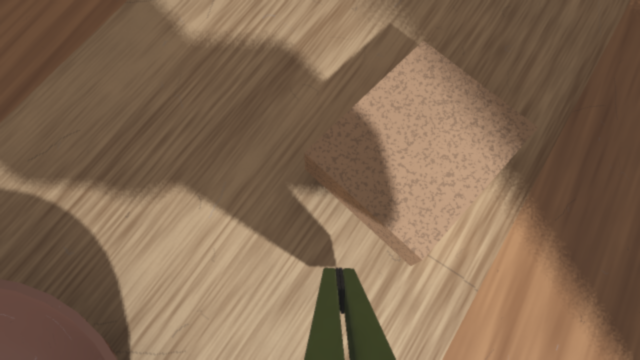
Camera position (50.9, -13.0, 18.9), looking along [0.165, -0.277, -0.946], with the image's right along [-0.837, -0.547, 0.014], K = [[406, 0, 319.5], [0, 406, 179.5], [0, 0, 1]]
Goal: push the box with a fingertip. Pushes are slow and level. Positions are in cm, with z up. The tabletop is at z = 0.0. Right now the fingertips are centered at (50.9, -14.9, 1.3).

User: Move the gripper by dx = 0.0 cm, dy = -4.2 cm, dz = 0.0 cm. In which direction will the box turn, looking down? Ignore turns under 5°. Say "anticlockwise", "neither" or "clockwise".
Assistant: neither

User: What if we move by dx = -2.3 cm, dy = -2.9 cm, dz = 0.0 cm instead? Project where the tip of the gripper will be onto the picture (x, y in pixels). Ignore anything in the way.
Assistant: (418, 250)

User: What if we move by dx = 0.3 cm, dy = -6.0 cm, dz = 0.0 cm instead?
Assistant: (400, 165)

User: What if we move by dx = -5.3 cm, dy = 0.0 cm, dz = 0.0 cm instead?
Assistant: (449, 352)
